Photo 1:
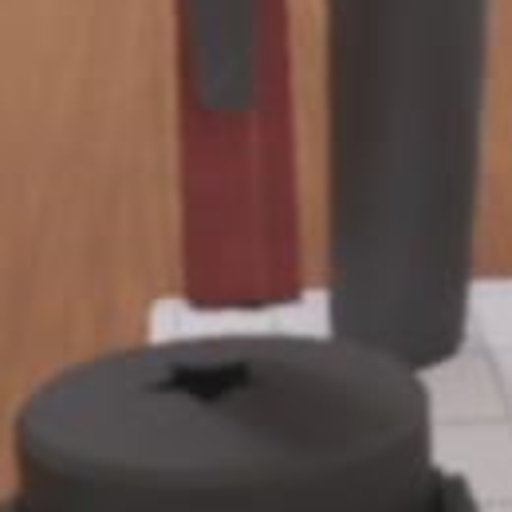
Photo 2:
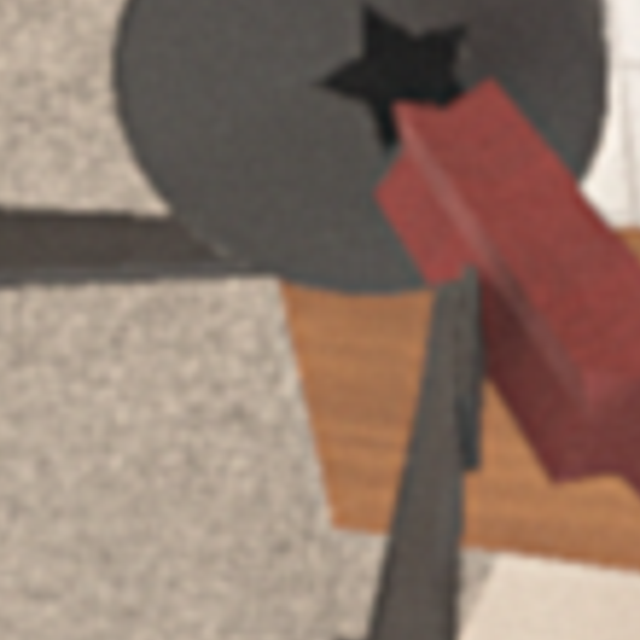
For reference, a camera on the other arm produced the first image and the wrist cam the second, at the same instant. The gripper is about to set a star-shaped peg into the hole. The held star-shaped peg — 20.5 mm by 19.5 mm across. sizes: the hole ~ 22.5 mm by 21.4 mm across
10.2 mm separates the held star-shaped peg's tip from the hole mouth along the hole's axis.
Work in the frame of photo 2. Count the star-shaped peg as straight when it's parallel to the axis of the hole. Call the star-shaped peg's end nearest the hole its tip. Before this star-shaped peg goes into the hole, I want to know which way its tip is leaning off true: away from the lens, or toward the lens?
Away from the lens

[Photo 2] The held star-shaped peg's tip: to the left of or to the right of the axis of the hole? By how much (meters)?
right, 0.0072 m

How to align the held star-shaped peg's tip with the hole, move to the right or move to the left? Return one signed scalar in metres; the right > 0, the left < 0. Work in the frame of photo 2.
-0.0072

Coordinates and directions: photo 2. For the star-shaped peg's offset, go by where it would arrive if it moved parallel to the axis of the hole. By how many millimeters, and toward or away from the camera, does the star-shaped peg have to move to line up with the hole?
4.0 mm toward the camera.

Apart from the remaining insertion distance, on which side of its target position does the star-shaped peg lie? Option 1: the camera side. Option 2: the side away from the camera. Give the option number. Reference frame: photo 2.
2

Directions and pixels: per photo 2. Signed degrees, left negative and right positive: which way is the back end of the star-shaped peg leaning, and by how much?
+21°

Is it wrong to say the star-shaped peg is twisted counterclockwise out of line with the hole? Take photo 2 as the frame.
No

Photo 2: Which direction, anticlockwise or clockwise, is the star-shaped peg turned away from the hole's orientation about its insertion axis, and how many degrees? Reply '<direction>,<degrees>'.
anticlockwise,16
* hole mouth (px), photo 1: (209, 378)
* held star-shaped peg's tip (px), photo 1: (239, 307)
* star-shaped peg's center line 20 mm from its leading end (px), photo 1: (234, 191)
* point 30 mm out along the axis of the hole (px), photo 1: (196, 199)
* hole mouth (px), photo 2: (403, 79)
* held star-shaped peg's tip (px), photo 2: (449, 151)
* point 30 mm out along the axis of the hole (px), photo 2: (382, 202)
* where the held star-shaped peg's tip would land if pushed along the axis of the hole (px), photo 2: (453, 111)
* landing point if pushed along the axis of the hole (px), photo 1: (242, 365)
